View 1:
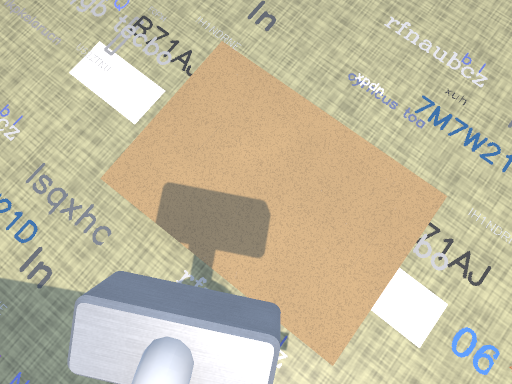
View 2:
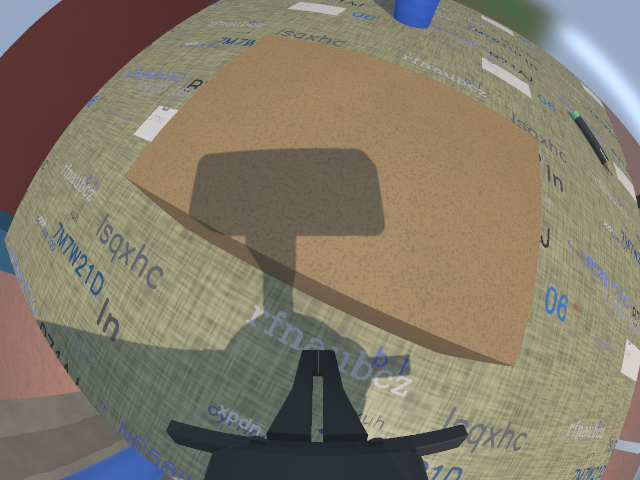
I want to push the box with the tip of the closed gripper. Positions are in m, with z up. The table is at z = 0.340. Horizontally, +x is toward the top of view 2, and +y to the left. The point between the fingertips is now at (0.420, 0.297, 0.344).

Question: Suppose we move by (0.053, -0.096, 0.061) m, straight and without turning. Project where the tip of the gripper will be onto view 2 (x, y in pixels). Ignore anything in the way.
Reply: (554, 201)

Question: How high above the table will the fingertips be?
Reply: 0.065 m

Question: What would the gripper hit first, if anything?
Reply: The box

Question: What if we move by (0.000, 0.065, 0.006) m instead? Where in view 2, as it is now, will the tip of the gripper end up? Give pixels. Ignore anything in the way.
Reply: (186, 343)

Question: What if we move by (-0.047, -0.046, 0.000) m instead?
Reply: (409, 432)

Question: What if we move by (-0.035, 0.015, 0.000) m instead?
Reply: (287, 418)
